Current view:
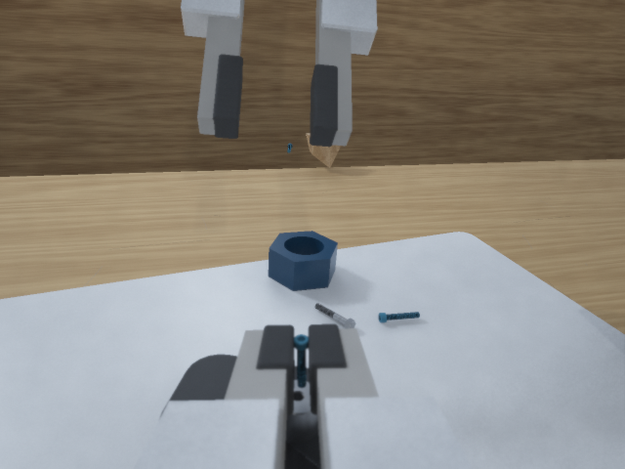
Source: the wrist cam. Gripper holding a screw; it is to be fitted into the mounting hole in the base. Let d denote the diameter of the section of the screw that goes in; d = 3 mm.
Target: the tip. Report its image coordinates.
[301, 384]
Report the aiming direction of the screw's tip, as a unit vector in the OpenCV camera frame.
[0.00, 0.87, 0.50]
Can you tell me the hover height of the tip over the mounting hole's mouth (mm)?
5
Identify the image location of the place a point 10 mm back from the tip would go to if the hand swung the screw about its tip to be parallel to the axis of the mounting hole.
[303, 360]
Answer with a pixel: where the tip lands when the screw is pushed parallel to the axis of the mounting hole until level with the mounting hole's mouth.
[301, 396]
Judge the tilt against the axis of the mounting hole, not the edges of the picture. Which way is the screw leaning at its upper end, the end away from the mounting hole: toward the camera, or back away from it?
Toward the camera
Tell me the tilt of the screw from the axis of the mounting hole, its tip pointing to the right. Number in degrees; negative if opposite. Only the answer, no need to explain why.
+3.3
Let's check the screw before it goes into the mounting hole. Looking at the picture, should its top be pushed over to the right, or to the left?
Right
